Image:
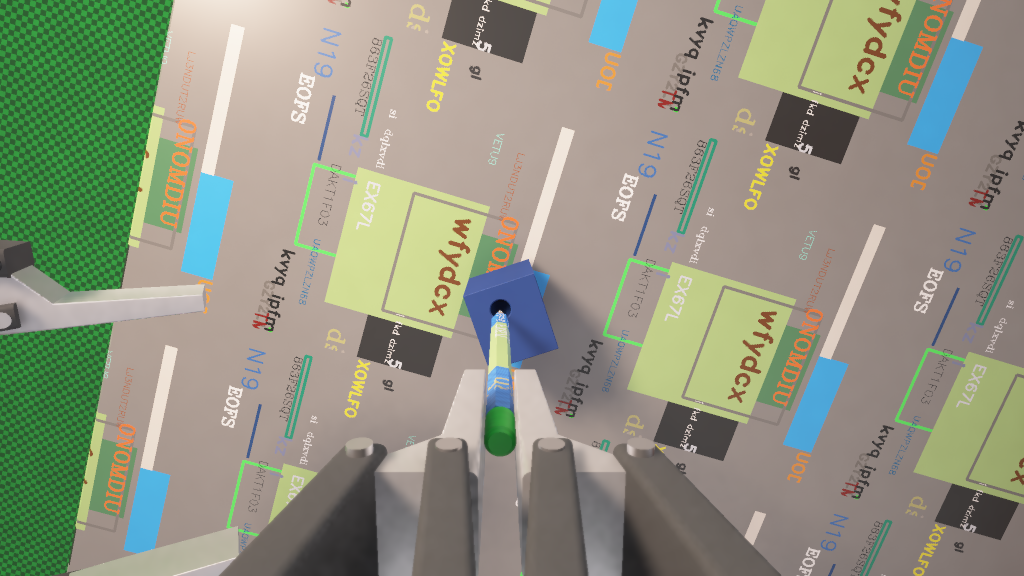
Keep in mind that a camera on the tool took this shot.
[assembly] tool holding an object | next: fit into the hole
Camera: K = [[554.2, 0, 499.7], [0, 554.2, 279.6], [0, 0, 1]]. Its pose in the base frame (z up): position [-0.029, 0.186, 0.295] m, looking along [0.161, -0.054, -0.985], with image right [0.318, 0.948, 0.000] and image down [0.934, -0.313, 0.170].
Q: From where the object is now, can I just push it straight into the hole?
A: Yes. It's lined up and straight, so slide it straight in.

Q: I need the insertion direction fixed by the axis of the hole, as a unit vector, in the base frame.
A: [0.00, 0.00, -1.00]

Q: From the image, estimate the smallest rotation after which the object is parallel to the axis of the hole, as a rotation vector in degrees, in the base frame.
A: [0, 0, 0]

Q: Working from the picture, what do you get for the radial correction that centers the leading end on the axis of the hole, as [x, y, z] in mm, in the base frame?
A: [-0.1, 0.3, 0.0]

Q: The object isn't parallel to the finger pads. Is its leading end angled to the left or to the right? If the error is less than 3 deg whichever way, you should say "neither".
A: neither

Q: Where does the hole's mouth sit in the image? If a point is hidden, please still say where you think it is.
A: (500, 309)

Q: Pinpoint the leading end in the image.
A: (500, 311)

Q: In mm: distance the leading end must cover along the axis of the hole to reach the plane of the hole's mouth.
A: Hard to tell from nearly end-on: about 0 to 10 mm. A side view would help.

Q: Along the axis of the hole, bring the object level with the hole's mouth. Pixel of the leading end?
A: (500, 310)

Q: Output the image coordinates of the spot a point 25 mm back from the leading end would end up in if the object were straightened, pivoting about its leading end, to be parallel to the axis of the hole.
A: (500, 325)
